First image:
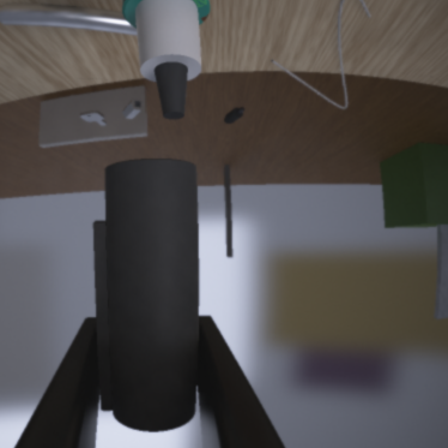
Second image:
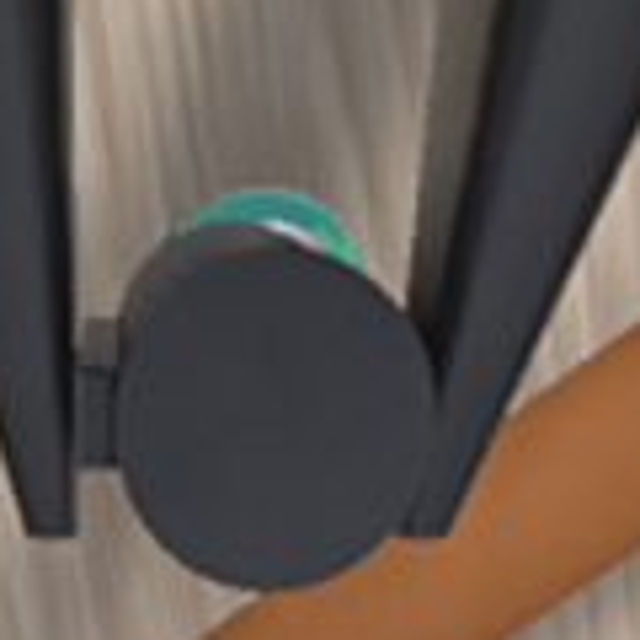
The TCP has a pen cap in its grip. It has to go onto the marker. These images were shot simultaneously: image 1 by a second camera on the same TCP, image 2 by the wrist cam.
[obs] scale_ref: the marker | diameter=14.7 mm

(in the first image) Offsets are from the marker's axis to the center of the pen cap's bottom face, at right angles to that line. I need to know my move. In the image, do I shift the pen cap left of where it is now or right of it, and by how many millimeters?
Right of it, 5.2 mm

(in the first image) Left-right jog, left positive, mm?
-5.2 mm

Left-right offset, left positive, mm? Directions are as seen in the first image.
5.2 mm

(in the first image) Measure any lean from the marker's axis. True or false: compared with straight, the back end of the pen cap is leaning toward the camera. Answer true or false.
false

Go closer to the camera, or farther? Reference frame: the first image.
Closer.

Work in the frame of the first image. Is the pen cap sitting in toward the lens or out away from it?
out
